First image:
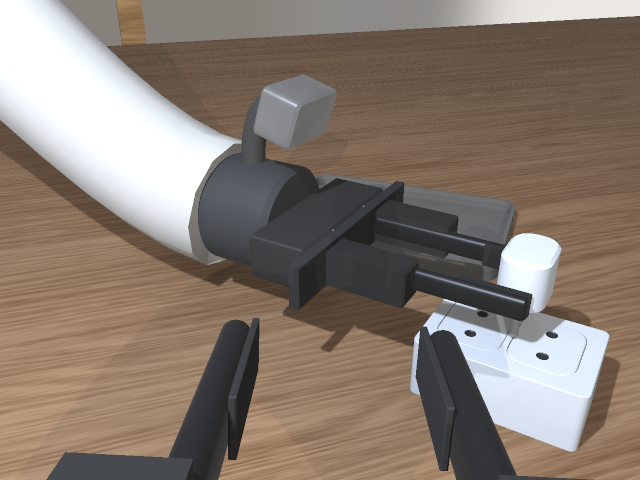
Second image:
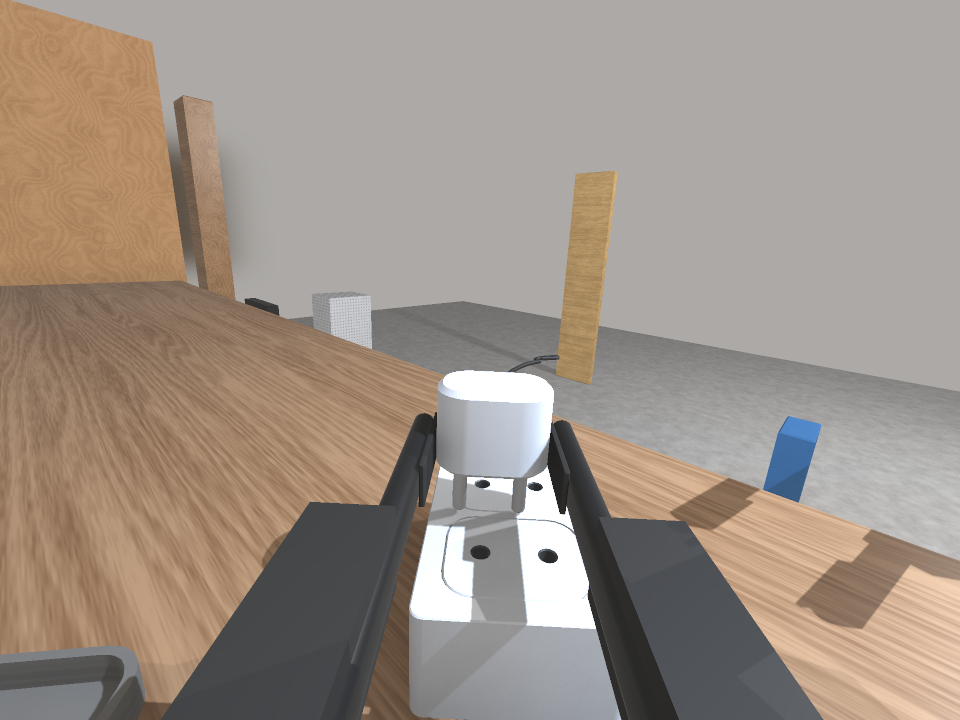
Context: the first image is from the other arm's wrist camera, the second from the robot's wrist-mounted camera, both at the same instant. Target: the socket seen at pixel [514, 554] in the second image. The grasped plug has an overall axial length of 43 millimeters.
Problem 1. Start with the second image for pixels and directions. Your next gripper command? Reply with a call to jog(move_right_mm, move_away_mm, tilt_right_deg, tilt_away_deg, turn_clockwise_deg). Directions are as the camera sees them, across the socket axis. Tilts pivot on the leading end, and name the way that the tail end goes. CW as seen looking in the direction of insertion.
jog(8.6, -18.0, 0, 0, 0)

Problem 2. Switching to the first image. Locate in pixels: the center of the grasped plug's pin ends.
(518, 325)

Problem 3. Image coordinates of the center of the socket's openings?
(476, 323)

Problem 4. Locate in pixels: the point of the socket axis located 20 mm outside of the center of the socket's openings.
(481, 289)

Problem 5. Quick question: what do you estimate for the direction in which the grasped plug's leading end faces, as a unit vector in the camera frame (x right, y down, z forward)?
[0.00, 0.88, 0.47]

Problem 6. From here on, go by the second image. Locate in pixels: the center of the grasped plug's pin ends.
(488, 508)

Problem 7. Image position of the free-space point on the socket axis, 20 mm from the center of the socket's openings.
(519, 491)

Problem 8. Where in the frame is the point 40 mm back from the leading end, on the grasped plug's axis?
(495, 392)

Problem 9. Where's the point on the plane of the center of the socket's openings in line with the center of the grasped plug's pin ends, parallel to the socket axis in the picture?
(488, 511)

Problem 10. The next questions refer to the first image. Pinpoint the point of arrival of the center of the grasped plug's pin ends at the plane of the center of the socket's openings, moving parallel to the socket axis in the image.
(518, 327)

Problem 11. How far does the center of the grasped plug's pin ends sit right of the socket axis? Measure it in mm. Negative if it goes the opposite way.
19.7

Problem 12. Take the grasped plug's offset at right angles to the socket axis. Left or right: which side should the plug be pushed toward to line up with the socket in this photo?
left
